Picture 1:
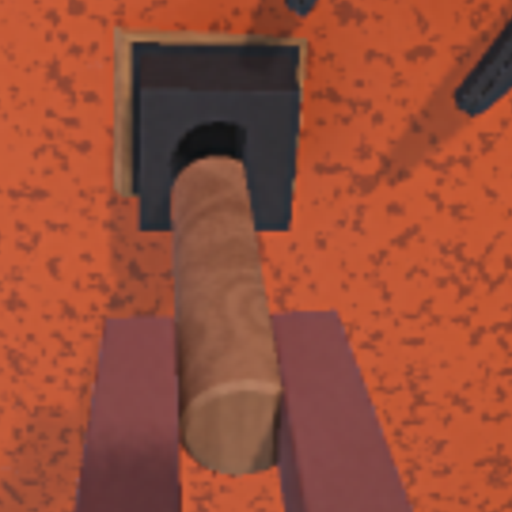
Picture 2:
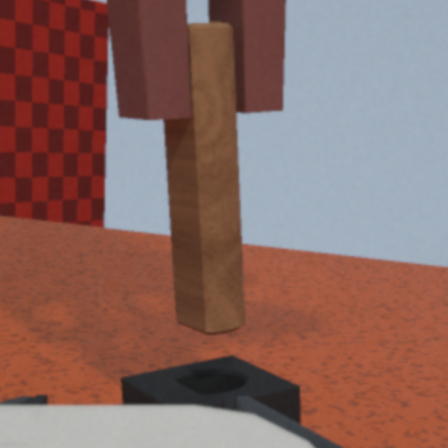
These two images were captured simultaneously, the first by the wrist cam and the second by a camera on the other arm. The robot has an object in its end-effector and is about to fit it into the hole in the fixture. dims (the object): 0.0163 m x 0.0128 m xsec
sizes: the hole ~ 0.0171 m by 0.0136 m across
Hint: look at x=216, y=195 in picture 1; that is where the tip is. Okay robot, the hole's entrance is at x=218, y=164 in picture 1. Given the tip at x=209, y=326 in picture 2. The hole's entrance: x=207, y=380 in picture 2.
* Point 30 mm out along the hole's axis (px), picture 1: x=229, y=246
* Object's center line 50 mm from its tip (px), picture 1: x=236, y=368
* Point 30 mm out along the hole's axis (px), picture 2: x=200, y=249
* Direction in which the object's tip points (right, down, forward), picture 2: [0.05, 0.96, 0.27]
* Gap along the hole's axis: 12.4 mm
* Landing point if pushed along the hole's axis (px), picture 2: x=211, y=380
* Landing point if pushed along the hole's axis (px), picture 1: x=212, y=164

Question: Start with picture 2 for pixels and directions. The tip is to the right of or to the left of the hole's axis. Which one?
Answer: Right

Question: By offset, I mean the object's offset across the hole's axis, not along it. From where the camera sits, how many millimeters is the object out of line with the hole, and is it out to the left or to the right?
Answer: 1.0 mm, to the right
